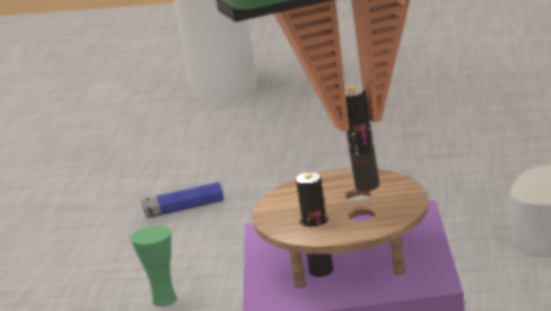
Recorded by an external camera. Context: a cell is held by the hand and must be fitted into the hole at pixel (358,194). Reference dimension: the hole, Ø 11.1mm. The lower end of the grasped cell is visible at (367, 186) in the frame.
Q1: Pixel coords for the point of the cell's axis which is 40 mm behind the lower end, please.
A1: (353, 99)

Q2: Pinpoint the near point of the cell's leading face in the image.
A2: (368, 192)

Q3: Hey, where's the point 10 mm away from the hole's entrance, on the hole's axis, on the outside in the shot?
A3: (356, 173)

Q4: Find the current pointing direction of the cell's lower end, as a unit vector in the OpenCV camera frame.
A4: [0.11, 0.83, 0.55]

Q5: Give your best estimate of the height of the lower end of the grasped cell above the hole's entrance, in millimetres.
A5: 11 mm

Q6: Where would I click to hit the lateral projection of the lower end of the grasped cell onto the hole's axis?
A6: (355, 171)

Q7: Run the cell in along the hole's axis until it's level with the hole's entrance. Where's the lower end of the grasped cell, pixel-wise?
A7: (370, 209)

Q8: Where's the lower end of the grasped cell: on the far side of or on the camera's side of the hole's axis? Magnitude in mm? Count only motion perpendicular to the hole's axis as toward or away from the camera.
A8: camera's side, 16 mm

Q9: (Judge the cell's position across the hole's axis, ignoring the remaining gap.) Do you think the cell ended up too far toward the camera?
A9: Yes

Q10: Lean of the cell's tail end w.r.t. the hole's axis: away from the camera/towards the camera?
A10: towards

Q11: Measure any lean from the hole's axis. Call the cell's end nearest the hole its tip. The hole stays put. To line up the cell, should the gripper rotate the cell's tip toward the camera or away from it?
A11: Rotate the tip 5° toward the camera.
